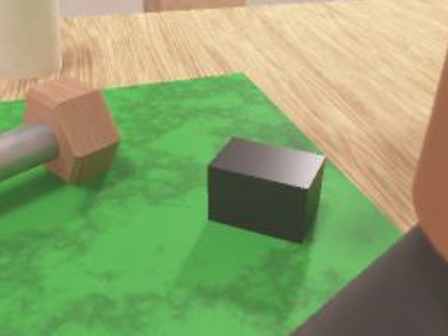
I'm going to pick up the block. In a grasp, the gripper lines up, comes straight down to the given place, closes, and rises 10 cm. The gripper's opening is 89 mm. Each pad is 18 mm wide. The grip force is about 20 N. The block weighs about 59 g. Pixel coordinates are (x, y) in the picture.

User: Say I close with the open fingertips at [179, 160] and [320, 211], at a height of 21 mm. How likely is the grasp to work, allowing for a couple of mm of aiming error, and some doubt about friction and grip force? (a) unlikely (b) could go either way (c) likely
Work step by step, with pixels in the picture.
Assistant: Way in: clear.
The fingers overlap it by 15 mm from their tips.
Width at the pads: 54 mm
Once gripped, the pads press on it head-on.
Weight: about 59 g
Center of mass: [265, 188], 8 mm horizontally from the middle of where it's gripped
The pads can hold that.
Answer: c
